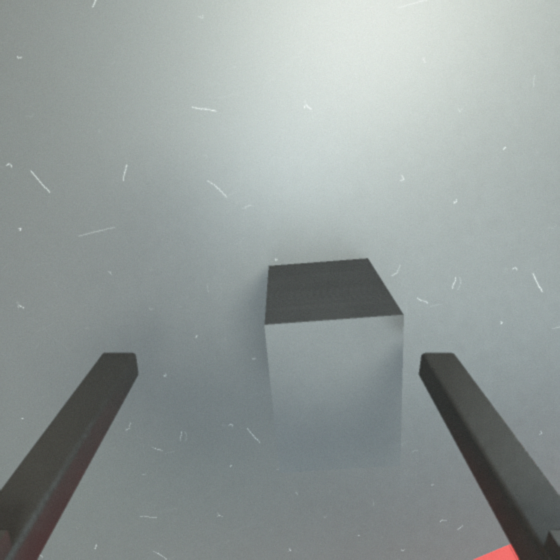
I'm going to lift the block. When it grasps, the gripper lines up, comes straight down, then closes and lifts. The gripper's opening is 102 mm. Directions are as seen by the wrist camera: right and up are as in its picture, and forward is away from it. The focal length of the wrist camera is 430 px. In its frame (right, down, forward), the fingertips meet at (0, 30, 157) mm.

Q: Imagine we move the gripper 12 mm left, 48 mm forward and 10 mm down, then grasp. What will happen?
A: A finger hits the block on the way in.

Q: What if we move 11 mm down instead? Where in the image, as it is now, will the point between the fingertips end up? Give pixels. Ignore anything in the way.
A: (278, 393)

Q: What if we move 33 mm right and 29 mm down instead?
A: (368, 442)
